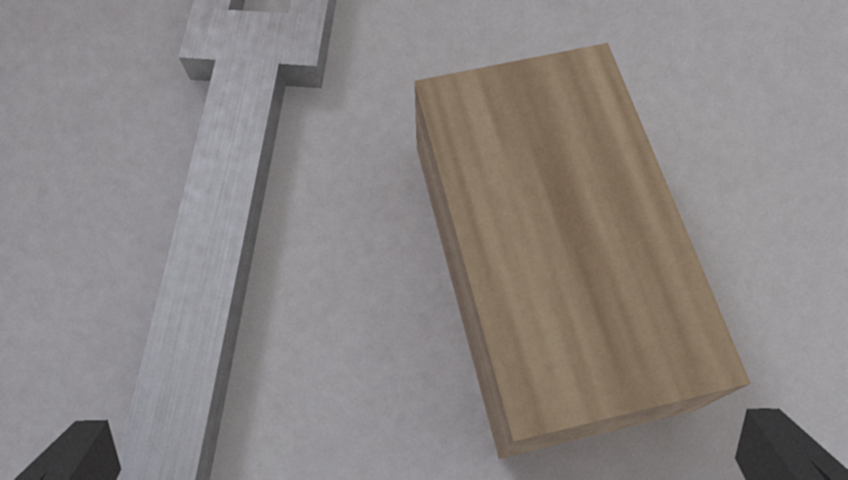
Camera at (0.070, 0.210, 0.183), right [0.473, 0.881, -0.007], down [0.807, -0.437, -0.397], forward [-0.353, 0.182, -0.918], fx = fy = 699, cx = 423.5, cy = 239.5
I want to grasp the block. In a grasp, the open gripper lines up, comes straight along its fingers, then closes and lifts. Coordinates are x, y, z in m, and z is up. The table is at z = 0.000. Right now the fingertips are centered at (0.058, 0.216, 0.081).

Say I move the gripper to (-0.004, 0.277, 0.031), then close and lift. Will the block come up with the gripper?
Yes
